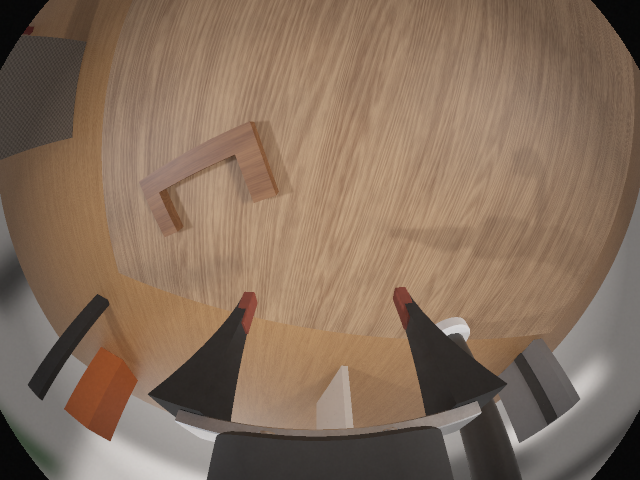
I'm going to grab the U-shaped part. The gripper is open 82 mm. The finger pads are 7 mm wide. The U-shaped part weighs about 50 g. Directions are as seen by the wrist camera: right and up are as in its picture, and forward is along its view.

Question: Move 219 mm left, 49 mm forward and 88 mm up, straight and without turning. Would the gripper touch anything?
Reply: No.
